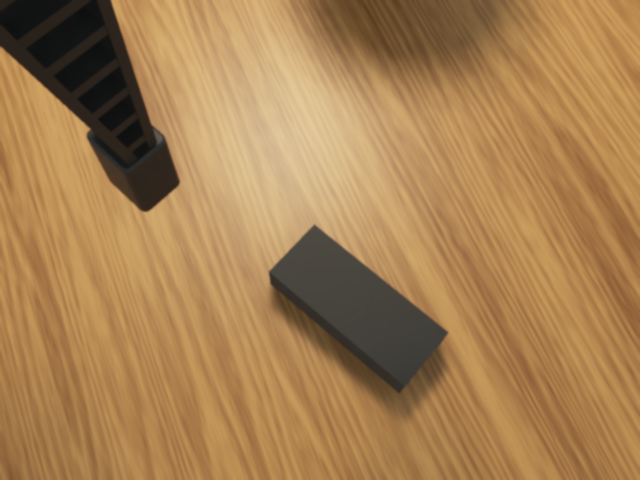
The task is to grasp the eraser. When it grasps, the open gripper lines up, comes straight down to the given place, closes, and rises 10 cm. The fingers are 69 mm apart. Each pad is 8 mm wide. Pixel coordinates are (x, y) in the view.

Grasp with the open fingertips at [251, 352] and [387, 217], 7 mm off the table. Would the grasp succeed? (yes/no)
yes
